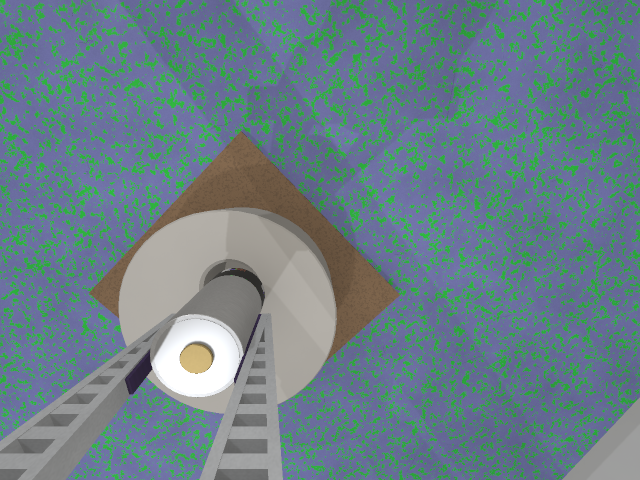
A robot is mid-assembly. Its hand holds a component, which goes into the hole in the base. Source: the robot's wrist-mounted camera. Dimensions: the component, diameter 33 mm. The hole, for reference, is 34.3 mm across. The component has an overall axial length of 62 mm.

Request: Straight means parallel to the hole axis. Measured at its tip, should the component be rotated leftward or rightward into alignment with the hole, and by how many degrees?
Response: Rightward, 3°
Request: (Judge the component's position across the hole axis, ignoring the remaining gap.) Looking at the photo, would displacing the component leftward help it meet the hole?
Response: Yes
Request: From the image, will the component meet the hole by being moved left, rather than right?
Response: Yes
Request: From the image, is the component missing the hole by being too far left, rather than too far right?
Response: No
